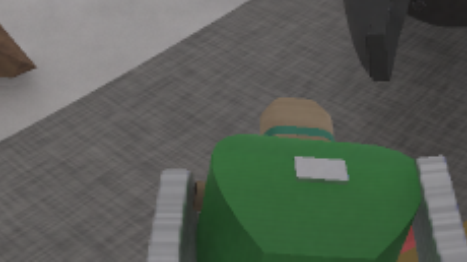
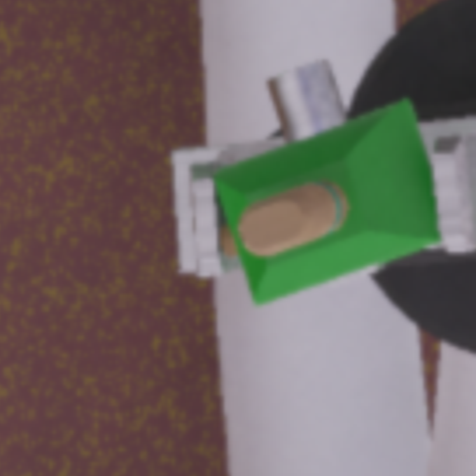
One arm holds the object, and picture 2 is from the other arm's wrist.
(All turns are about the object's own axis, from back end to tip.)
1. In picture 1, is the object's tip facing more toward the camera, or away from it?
away

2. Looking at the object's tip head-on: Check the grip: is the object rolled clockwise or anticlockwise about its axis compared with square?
anticlockwise

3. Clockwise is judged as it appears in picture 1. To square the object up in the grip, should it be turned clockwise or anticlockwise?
anticlockwise
